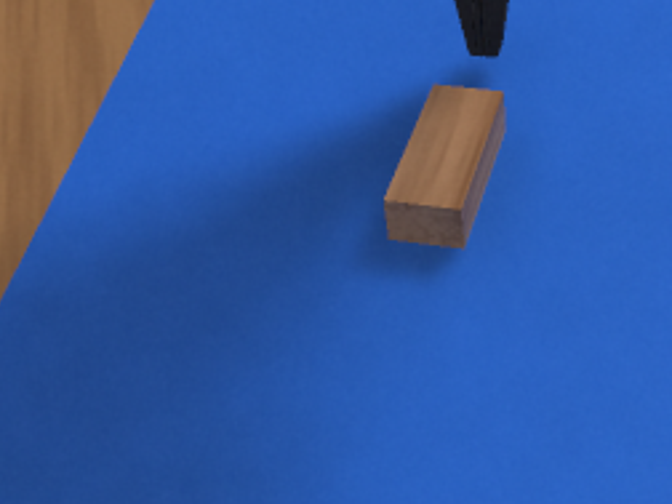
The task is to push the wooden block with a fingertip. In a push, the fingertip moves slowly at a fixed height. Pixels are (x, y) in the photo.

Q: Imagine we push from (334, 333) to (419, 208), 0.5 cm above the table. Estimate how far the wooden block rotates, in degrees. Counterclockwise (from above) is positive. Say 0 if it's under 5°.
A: 0
